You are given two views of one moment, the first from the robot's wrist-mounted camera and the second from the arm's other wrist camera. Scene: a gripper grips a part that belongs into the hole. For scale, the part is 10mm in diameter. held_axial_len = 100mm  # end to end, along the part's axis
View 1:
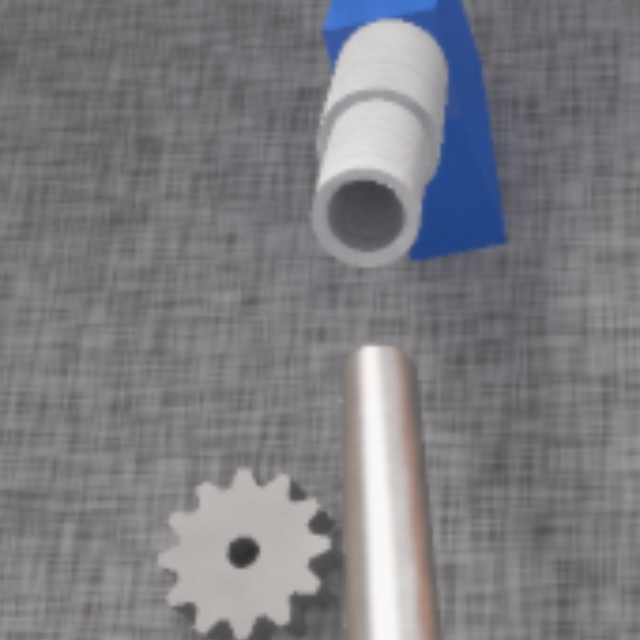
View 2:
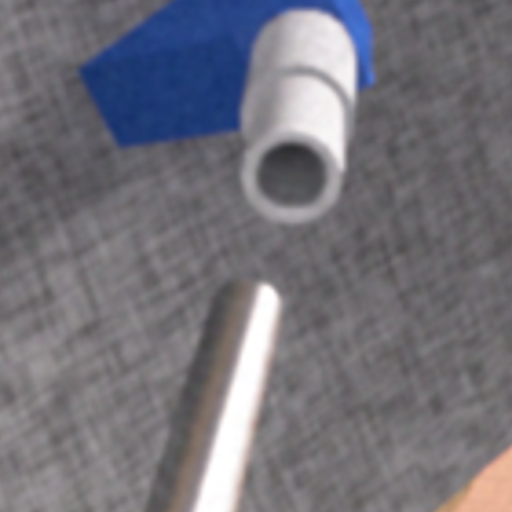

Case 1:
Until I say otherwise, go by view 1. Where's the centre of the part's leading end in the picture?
(378, 377)
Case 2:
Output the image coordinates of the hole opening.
(365, 217)
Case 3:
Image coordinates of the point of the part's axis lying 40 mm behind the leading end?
(391, 596)
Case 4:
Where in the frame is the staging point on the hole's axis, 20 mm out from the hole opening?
(354, 278)
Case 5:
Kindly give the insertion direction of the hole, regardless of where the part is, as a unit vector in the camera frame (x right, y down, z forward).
[0.00, -0.50, 0.87]
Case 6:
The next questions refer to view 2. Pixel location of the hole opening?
(291, 177)
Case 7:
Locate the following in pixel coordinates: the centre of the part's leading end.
(246, 310)
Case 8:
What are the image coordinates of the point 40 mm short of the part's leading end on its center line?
(193, 498)
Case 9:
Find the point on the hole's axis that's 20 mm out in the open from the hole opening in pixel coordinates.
(286, 227)
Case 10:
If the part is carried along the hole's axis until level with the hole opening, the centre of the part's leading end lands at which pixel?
(260, 209)
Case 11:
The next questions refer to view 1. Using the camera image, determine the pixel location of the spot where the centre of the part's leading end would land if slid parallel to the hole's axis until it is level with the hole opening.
(396, 255)
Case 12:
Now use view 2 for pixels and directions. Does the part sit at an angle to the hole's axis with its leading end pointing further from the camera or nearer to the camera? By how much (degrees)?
nearer, 7 deg
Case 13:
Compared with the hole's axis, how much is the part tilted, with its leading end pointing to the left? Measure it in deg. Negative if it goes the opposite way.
-4
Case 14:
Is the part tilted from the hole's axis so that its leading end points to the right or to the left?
right
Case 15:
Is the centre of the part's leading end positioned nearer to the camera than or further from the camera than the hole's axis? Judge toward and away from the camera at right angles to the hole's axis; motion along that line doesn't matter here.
further
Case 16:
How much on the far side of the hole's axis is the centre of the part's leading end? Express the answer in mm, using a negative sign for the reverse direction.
6
